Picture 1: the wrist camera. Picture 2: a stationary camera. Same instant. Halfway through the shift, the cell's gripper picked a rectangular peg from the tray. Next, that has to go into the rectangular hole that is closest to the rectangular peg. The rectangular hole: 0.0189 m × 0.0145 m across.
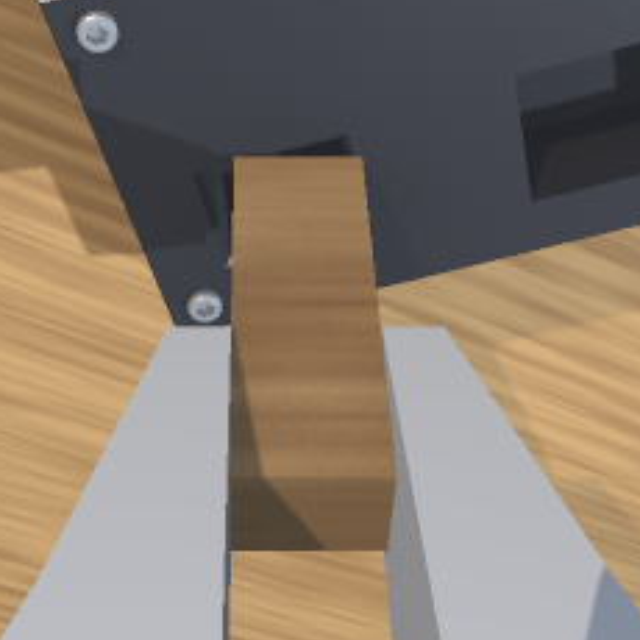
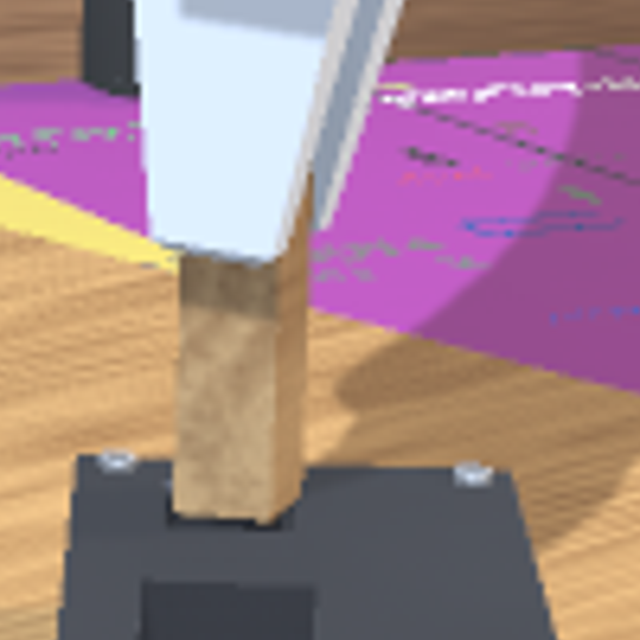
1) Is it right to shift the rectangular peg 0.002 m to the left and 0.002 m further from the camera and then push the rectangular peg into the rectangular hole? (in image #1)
Not yet. Tilt the rectangular peg's tail end 4 degrees to the right, pivoting on its tip. Roll it 15 degrees anticlockwise, as seen from its tail end. Then make that move, and push it straight in.
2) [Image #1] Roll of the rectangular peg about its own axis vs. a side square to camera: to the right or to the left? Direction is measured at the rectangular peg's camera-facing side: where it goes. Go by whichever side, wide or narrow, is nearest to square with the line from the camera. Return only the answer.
Right
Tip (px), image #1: (296, 194)
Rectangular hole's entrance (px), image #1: (284, 202)
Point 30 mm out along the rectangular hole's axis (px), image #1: (305, 354)
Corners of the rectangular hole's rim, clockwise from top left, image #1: (201, 177), (341, 141), (363, 226), (231, 259)
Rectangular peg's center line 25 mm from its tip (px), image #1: (302, 322)
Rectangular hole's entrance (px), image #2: (226, 504)
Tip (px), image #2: (238, 503)
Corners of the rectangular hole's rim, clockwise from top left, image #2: (168, 481), (283, 485), (286, 528), (167, 524)
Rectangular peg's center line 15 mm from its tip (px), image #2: (242, 383)
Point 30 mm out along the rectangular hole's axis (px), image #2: (236, 267)
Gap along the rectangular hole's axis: 0.001 m
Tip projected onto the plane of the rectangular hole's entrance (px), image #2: (237, 509)
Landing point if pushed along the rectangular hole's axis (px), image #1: (296, 190)
